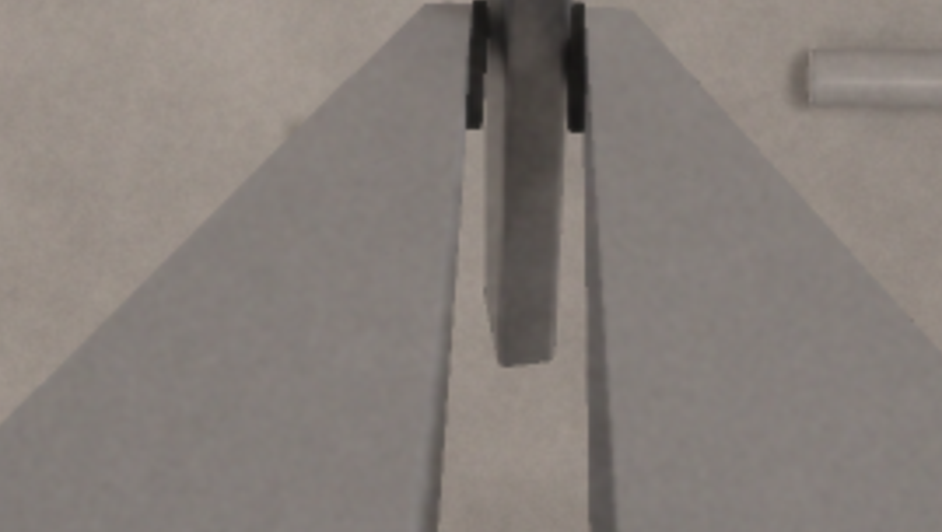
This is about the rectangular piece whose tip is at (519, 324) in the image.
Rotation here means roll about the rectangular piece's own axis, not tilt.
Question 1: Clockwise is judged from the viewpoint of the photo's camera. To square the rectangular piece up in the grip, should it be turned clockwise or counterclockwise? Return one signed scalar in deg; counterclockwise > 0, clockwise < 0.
-11
